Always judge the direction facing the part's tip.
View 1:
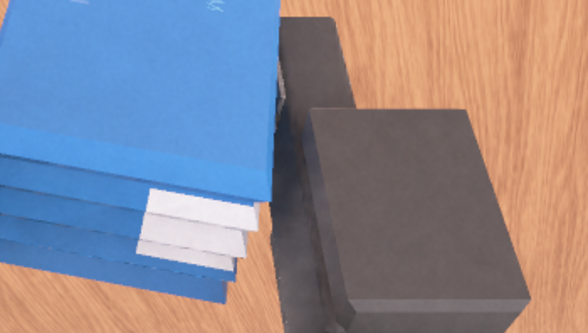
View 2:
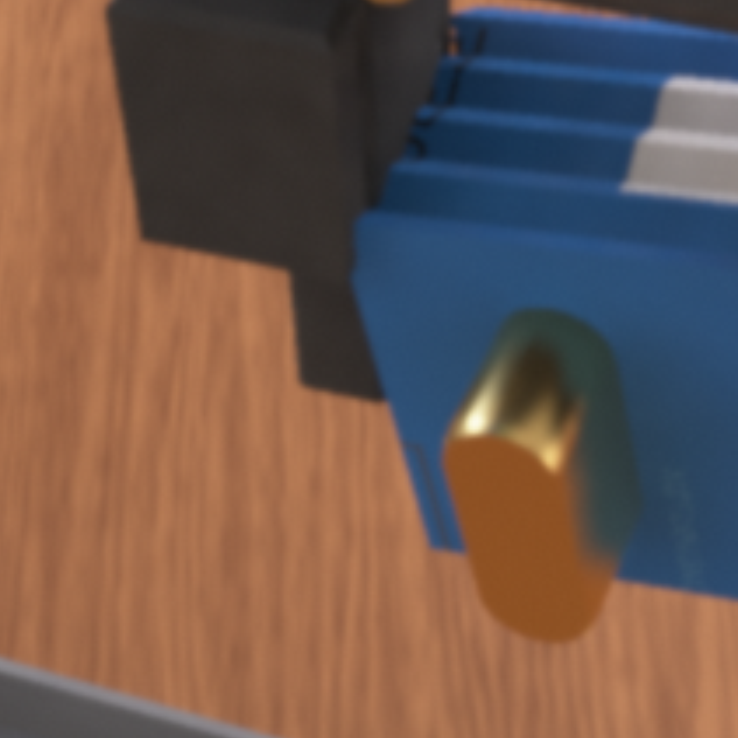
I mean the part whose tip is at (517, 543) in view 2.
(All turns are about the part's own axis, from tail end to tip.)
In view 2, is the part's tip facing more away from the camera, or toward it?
Toward
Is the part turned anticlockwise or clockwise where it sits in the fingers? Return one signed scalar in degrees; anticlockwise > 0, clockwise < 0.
+10
